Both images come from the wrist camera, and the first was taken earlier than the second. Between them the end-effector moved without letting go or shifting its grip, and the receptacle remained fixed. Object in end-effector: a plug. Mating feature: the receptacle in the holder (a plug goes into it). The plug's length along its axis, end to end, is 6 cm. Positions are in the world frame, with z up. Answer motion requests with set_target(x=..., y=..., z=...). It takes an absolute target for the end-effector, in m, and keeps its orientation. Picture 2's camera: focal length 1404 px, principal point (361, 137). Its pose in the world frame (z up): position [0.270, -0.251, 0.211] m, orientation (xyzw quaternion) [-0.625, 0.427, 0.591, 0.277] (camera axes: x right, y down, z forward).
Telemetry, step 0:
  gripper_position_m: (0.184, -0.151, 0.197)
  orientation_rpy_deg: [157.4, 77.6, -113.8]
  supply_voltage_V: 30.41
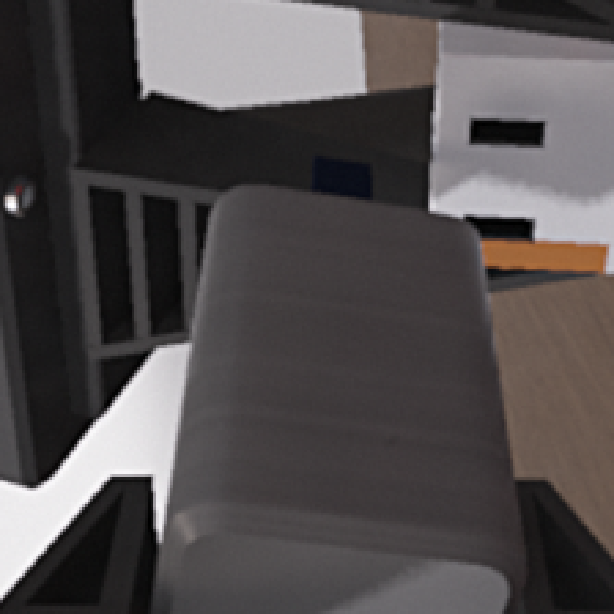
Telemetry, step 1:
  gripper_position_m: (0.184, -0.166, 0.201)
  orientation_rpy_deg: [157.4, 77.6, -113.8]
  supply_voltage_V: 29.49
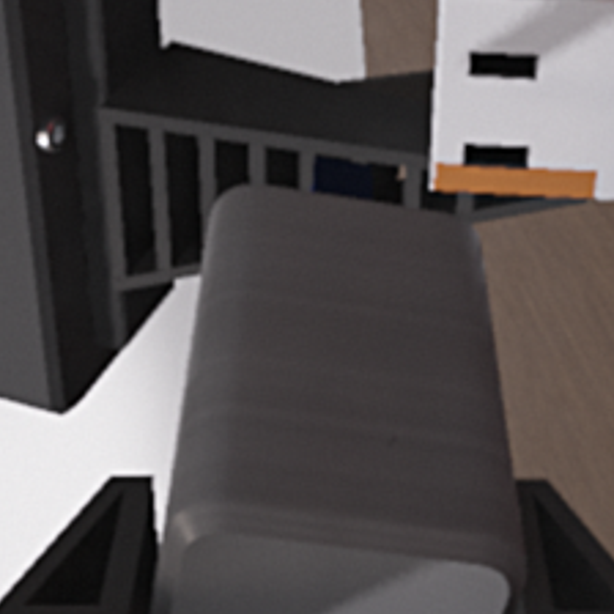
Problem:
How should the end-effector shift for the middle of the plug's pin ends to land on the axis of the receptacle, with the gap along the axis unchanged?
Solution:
set_target(x=0.185, y=-0.171, z=0.183)

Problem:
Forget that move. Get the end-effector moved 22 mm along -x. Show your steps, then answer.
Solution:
Now at (0.184, -0.166, 0.201)
Move by (-0.022, 0.000, 0.000)
x: 0.184 - 0.022 = 0.162
y: -0.166 + 0.000 = -0.166
z: 0.201 + 0.000 = 0.201
So: set_target(x=0.162, y=-0.166, z=0.201)

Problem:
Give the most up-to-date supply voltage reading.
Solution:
29.49 V
